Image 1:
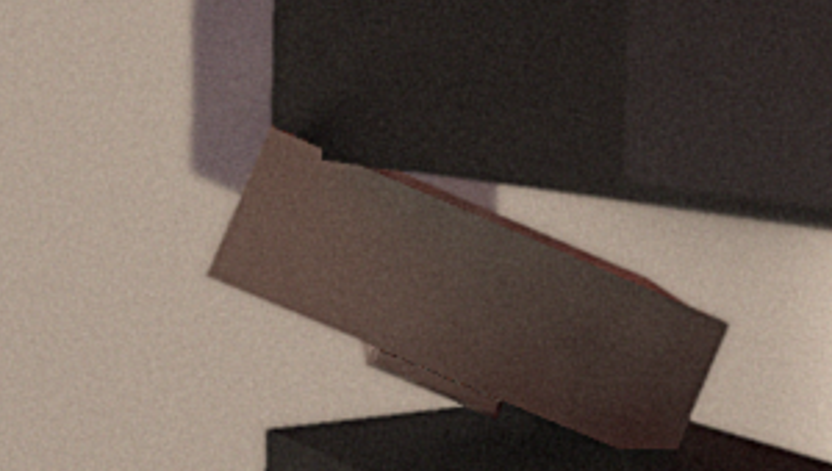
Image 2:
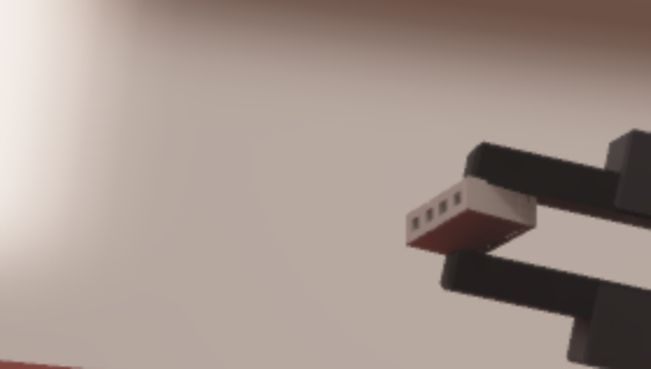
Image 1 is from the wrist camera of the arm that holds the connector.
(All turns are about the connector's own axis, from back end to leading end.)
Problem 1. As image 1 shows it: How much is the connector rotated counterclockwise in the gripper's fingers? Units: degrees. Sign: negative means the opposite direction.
-23

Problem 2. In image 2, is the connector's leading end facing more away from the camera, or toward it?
Toward

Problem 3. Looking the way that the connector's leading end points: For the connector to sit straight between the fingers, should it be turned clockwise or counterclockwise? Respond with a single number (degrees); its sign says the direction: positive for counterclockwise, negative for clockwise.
23

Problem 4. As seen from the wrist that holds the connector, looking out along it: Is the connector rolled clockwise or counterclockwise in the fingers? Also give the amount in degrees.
Clockwise, 23 deg
